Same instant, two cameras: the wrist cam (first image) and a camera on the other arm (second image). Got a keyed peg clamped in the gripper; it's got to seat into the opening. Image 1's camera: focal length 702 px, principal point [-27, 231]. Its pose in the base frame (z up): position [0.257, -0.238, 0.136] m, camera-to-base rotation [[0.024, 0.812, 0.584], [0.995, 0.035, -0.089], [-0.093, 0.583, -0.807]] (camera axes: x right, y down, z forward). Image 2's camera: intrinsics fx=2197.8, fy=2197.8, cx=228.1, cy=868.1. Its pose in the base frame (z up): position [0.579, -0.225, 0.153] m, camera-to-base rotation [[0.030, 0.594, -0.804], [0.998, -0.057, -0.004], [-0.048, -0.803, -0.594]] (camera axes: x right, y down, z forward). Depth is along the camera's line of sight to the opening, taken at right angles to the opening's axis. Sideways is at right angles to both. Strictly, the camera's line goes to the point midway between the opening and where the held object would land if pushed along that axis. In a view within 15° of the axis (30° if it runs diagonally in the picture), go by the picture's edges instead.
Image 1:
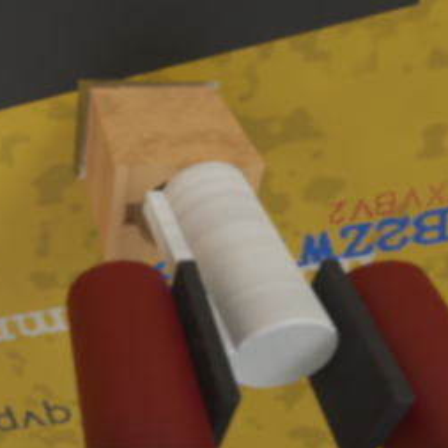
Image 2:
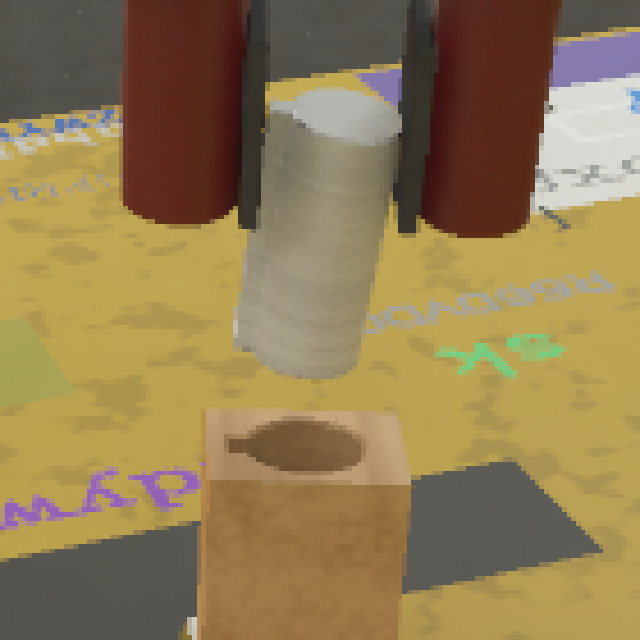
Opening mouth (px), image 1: [180, 215]
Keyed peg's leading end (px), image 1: [200, 195]
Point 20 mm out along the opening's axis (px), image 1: [212, 289]
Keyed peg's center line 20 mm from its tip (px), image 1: [248, 289]
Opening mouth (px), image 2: [305, 445]
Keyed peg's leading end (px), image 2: [303, 352]
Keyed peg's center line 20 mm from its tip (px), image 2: [330, 205]
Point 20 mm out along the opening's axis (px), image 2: [316, 291]
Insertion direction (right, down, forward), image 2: [-0.04, 0.80, 0.59]
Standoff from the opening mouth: 0.8 cm
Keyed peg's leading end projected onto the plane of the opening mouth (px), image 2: [299, 413]
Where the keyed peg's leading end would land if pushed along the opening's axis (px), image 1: [187, 169]
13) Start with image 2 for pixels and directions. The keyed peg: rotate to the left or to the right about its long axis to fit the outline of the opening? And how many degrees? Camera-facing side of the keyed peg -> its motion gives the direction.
1 deg right
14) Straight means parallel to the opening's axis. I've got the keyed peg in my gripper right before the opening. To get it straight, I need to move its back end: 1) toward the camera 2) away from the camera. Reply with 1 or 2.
2
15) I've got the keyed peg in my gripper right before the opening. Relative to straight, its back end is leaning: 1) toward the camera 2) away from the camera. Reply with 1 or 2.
1
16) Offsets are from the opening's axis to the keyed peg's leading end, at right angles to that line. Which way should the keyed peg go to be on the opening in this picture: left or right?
right
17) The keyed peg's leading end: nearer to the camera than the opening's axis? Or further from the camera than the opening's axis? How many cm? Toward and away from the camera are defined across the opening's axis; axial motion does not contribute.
0.9 cm further
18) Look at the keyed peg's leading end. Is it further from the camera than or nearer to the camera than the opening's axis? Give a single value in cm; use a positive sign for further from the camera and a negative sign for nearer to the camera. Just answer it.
+0.9
